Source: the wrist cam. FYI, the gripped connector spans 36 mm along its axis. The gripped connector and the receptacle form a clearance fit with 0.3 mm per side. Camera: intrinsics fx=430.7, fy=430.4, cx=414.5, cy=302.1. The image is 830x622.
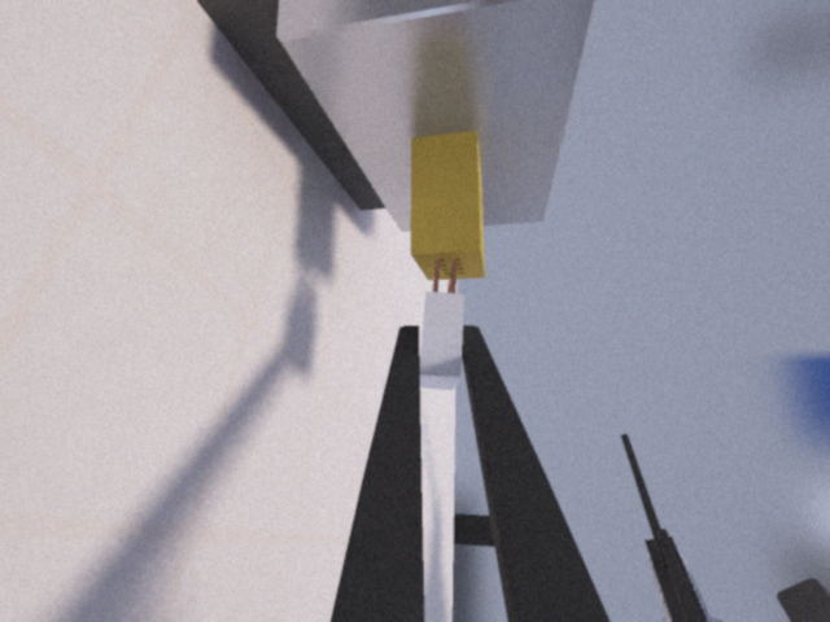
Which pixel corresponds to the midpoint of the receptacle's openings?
(451, 267)
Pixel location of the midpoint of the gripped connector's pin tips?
(444, 272)
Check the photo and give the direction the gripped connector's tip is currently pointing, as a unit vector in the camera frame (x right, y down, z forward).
[0.08, -0.93, 0.35]
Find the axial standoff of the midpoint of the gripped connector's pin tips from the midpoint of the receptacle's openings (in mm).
2.9 mm
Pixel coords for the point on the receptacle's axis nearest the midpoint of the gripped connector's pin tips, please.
(451, 275)
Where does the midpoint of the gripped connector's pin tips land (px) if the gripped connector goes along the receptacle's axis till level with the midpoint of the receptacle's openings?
(444, 263)
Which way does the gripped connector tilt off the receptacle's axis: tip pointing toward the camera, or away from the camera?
away
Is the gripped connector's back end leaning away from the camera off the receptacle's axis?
no
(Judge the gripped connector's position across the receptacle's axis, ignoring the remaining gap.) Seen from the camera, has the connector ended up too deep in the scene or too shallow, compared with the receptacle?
Too shallow
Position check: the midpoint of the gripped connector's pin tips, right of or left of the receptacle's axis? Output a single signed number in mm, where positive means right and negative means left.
-2.3
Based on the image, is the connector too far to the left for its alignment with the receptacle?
Yes
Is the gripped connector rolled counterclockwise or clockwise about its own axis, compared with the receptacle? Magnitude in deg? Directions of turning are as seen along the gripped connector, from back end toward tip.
clockwise, 11°
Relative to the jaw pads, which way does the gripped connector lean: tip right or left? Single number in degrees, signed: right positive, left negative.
5
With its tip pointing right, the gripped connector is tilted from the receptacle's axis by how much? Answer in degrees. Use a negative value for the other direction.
4
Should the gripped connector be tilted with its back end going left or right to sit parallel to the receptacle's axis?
right
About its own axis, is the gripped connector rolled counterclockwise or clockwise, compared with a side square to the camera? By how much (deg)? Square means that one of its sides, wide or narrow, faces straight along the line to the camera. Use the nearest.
clockwise, 3°
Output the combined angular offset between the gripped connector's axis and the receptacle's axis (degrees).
10°
